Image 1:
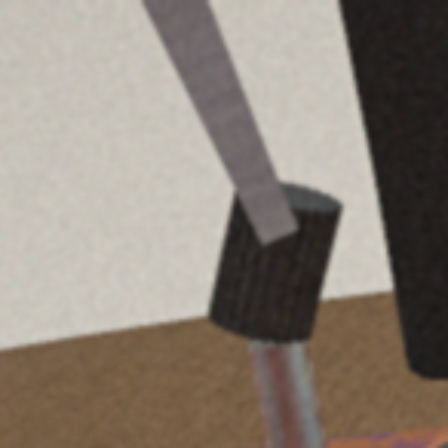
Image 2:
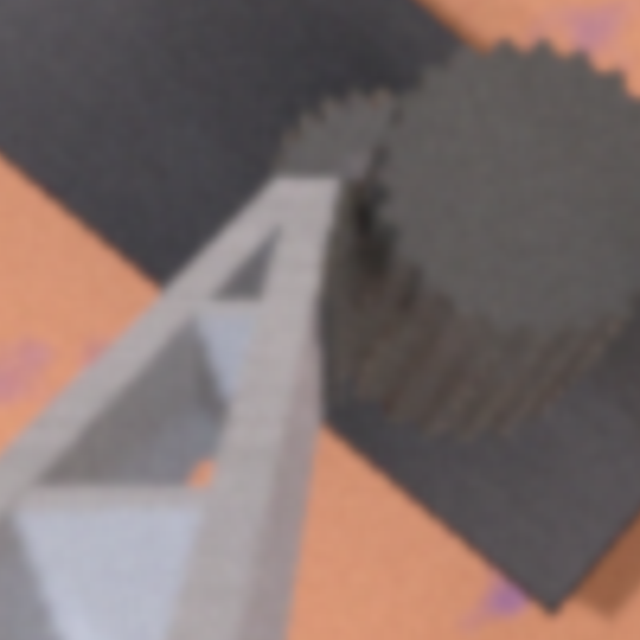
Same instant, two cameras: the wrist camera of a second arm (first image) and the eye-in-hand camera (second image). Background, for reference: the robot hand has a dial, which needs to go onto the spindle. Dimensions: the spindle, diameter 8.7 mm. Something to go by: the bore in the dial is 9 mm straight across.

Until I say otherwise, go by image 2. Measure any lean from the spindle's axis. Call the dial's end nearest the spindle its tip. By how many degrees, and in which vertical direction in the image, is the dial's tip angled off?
22° down

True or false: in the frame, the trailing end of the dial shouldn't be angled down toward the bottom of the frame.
False

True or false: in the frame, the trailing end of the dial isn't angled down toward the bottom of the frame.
True

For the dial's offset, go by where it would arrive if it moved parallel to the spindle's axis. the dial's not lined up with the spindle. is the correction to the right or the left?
to the left

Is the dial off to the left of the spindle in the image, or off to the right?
It's off to the right.

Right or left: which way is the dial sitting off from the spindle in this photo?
right

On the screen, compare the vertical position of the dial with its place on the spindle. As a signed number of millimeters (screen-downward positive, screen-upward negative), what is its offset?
+2 mm

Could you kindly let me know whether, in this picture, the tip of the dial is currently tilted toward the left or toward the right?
The tip is tilted toward the left.

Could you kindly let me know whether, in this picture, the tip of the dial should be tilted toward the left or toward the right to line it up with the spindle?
The tip should be tilted toward the right.

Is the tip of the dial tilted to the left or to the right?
The tip is tilted to the left.
